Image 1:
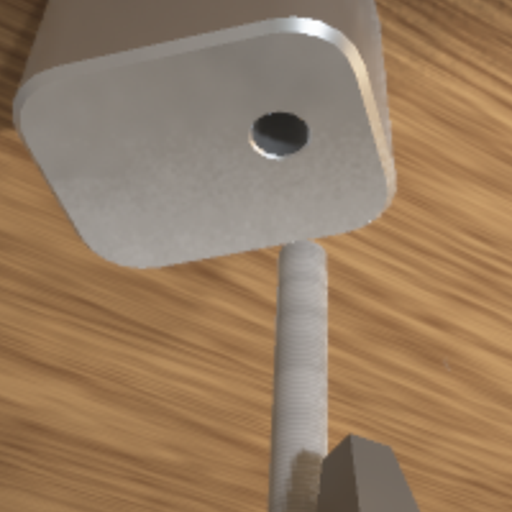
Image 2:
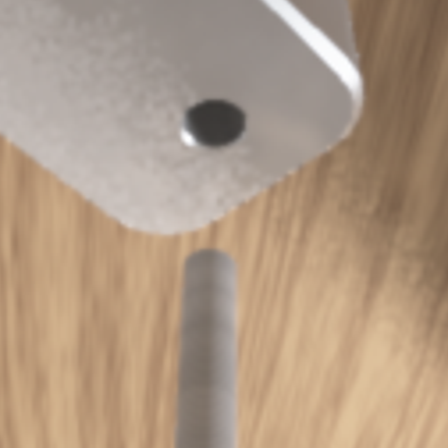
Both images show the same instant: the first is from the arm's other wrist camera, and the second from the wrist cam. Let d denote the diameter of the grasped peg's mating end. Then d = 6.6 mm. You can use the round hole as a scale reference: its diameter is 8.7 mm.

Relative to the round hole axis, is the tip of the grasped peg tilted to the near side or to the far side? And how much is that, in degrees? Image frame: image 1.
1 degree to the near side
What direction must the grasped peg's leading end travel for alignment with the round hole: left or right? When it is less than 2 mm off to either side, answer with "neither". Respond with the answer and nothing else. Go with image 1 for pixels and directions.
Left
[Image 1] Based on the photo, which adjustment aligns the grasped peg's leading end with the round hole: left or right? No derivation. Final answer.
Left
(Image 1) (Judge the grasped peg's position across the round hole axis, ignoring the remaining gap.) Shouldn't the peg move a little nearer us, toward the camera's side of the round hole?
Yes
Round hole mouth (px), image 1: (280, 136)
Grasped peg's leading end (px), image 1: (302, 254)
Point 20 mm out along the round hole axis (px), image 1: (277, 232)
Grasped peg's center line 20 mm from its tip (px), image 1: (300, 378)
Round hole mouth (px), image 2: (214, 125)
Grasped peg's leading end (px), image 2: (209, 264)
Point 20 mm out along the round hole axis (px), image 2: (215, 231)
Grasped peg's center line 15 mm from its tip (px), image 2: (207, 361)
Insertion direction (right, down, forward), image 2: [0.00, -0.65, 0.76]
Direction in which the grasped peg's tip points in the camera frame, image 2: [0.02, -0.65, 0.76]
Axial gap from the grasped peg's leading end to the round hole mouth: 21.7 mm
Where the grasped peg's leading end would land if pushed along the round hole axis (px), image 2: (209, 148)
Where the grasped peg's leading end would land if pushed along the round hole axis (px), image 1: (302, 148)
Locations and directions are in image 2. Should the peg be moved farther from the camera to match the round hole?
No
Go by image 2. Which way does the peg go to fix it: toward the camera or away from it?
Toward the camera, 4.1 mm.
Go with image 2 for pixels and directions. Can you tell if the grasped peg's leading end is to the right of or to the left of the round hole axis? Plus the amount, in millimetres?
0.7 mm left
